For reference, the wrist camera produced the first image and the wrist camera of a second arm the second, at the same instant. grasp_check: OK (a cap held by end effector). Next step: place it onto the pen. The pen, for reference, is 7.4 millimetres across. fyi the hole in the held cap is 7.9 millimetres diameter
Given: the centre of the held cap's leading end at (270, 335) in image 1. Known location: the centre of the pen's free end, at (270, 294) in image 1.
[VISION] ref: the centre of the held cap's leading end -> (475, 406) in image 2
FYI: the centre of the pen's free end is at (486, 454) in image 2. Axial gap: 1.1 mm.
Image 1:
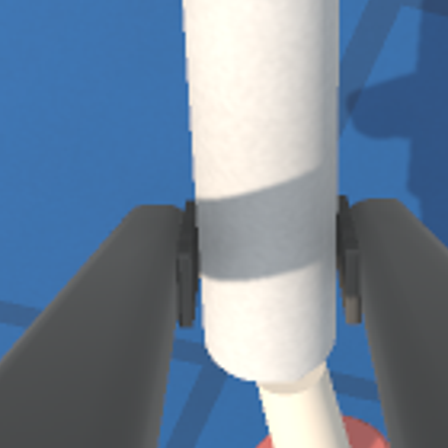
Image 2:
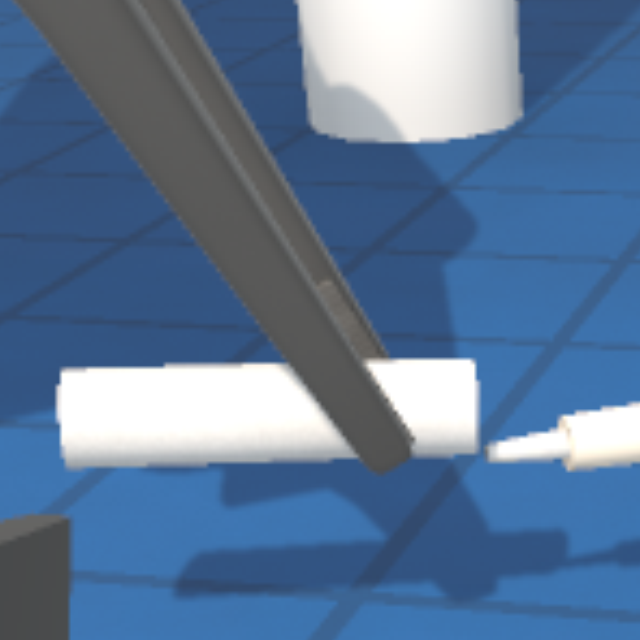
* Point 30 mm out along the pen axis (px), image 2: (232, 488)

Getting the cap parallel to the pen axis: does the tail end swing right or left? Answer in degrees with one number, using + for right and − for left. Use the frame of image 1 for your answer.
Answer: -10

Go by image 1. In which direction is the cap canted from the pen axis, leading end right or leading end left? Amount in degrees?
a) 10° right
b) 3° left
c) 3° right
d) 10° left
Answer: d

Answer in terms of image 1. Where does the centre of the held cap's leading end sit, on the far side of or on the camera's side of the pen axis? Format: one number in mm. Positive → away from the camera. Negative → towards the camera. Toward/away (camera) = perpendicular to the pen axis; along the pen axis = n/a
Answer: -6
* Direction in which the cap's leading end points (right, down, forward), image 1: [0.04, 0.74, 0.67]
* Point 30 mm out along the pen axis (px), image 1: (196, 24)
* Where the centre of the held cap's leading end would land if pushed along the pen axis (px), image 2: (484, 405)

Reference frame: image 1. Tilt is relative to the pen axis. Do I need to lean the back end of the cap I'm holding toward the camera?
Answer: No.

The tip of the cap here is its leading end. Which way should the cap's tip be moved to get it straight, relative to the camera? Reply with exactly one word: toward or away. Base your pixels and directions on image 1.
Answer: toward
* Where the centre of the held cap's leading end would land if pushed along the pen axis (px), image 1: (272, 344)
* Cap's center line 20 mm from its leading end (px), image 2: (302, 411)
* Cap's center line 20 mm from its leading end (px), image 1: (265, 161)
